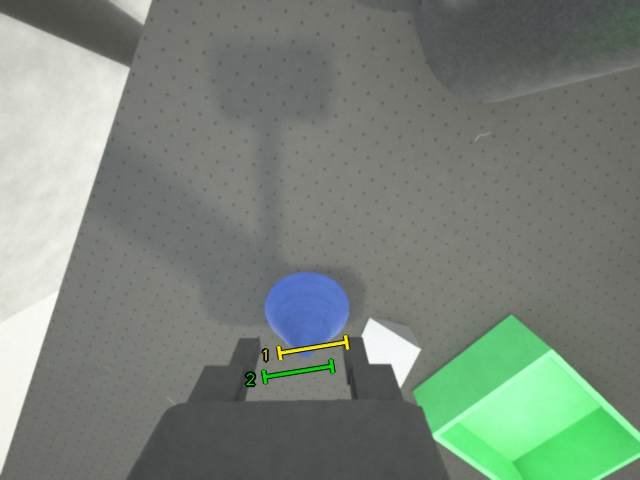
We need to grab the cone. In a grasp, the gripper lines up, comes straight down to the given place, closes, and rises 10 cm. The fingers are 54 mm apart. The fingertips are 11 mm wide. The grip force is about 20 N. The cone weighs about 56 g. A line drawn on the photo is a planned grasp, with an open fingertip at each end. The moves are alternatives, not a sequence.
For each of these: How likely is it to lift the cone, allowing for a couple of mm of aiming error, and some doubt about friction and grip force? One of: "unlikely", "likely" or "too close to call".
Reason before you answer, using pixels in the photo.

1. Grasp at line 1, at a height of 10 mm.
Open fingertips: (279, 353) and (346, 342)
Way in: clear.
The fingers overlap it by 7 mm from their tips.
They only catch its edge, so the first finger pushes it aside.
Answer: unlikely

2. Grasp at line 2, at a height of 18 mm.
Open fingertips: (264, 376) and (331, 366)
Way in: clear.
Between the pads: nothing. They close 14 mm to the side of it.
Answer: unlikely
